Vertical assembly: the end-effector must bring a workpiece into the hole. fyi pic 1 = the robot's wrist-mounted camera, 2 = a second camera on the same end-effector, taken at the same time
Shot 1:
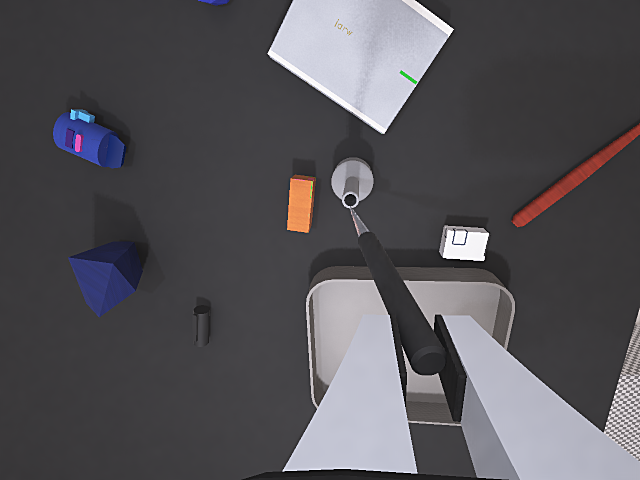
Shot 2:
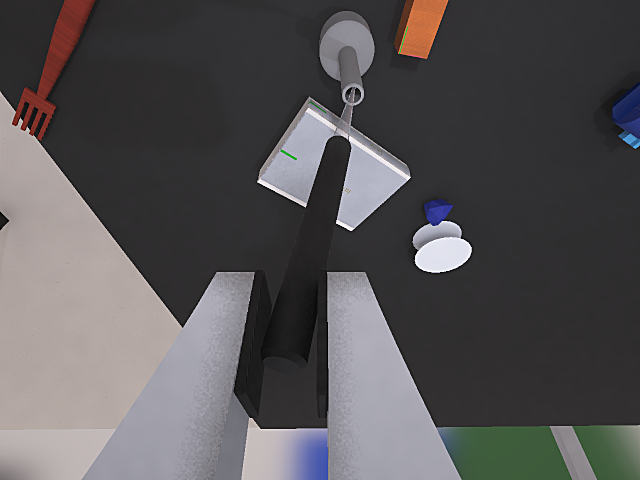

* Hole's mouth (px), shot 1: (350, 200)
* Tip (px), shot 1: (350, 207)
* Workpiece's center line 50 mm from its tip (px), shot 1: (366, 238)
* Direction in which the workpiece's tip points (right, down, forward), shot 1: [-0.06, -0.38, 0.92]
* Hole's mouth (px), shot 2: (353, 95)
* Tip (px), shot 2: (354, 87)
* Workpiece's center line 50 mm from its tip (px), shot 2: (339, 143)
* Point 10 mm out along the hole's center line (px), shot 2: (354, 104)
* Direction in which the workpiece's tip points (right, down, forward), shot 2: [0.16, -0.71, 0.68]
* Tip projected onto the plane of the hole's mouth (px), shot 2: (353, 86)
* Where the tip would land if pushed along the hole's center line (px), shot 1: (350, 206)
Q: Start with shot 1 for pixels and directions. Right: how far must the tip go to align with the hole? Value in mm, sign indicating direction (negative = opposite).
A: 0
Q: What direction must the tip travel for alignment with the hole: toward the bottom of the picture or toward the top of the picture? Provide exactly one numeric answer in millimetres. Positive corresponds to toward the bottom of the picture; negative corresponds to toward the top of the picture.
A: -4
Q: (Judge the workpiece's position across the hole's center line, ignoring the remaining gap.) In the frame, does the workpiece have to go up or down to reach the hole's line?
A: It has to go up in the frame.
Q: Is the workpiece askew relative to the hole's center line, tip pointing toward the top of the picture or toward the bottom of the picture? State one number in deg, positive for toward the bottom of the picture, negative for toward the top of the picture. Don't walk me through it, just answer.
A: -1
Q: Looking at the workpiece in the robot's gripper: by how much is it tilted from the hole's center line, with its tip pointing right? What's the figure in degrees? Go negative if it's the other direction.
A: -10
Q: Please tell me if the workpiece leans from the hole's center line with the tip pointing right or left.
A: Left
